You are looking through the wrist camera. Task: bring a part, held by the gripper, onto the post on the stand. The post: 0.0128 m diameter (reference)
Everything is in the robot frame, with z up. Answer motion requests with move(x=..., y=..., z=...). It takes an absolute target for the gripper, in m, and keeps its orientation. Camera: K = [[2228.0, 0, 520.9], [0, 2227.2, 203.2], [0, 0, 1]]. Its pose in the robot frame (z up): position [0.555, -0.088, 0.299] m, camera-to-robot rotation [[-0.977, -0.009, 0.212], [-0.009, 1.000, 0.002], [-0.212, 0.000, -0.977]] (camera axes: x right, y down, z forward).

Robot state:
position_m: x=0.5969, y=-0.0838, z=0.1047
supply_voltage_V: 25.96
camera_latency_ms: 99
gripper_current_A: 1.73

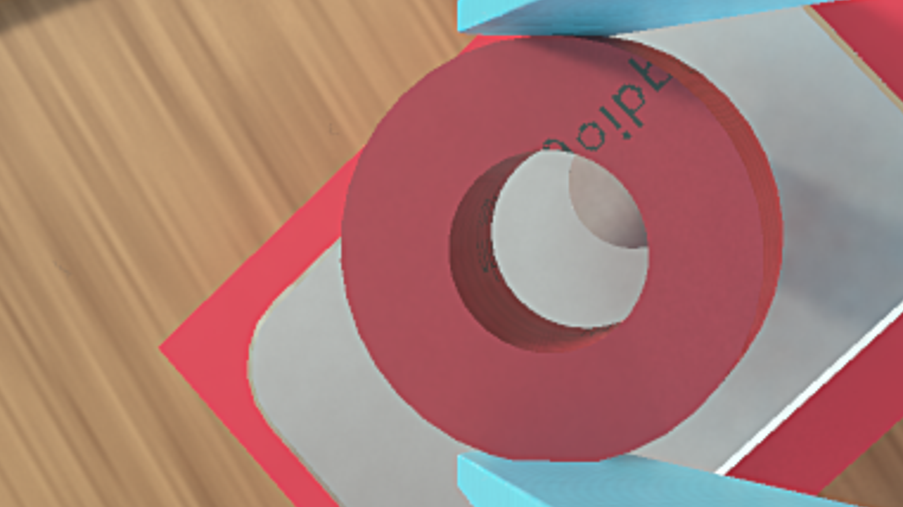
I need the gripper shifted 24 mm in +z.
move(x=0.5969, y=-0.0838, z=0.1287)
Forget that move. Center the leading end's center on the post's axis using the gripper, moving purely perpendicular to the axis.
move(x=0.5946, y=-0.0886, z=0.1047)
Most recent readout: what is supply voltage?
25.96 V
